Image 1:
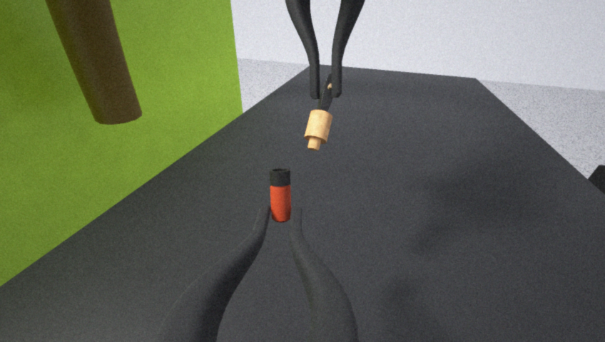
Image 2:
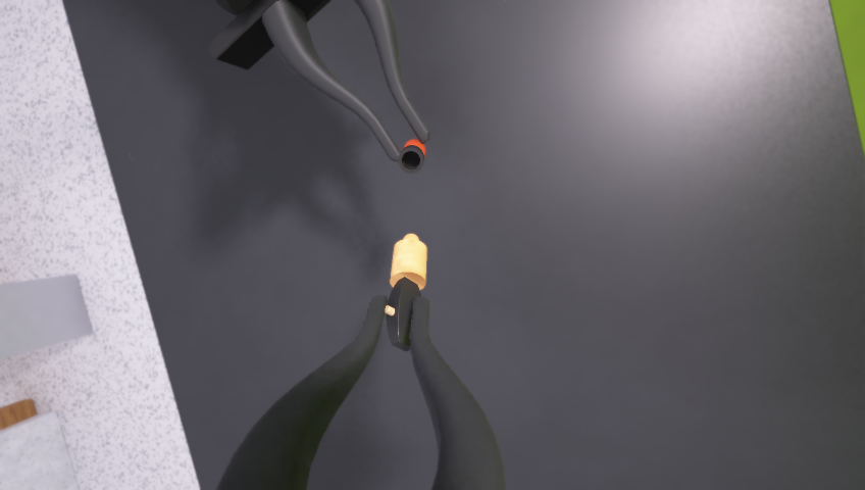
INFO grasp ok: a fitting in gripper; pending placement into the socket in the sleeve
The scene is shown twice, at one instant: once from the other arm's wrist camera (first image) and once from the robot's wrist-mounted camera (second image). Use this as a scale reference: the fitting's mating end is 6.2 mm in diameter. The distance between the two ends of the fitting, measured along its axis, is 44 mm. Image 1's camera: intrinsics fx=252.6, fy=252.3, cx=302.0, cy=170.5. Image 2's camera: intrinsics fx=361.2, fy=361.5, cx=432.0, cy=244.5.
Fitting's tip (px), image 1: (313, 149)
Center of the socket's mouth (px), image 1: (279, 169)
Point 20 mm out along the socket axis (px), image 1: (278, 125)
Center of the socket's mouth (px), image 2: (411, 160)
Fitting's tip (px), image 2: (411, 238)
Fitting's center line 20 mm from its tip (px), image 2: (407, 281)
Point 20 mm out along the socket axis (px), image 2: (406, 172)
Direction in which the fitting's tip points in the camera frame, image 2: [0.02, -0.76, 0.65]
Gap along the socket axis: 6.5 mm
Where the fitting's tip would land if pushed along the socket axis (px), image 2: (412, 232)
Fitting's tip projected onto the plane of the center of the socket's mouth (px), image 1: (313, 161)

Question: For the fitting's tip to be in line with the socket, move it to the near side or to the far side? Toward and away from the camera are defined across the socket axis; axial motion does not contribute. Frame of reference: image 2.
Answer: Near side

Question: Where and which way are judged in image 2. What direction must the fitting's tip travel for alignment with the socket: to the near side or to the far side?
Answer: Near side

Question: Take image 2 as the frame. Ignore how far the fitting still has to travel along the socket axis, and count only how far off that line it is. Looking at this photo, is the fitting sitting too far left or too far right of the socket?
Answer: It's sitting too far right.

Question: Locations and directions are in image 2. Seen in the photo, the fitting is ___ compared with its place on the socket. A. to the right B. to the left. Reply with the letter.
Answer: A

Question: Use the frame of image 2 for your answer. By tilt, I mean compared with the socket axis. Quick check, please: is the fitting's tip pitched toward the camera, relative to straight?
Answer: Yes

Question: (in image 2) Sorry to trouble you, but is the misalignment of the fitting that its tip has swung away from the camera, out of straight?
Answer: No

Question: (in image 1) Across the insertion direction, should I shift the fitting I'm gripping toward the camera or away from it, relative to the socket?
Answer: I should shift it toward the camera.

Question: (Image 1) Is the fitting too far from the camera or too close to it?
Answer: Too far from the camera, by 23.0 mm.
